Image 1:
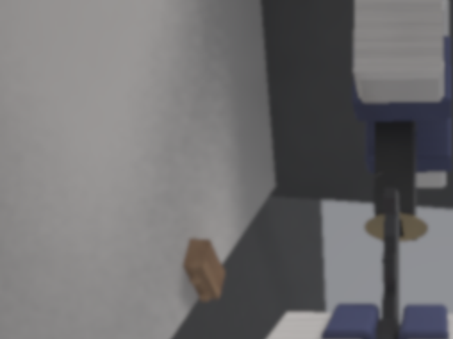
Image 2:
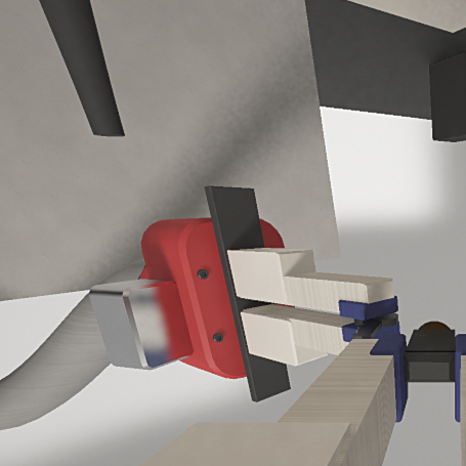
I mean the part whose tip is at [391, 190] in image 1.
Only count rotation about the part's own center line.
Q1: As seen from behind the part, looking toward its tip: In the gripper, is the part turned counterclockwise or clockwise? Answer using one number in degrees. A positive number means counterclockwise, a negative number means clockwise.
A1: 3

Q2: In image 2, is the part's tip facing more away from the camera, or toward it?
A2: Toward

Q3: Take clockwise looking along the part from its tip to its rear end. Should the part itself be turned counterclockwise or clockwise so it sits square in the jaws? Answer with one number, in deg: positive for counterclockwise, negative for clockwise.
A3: 3
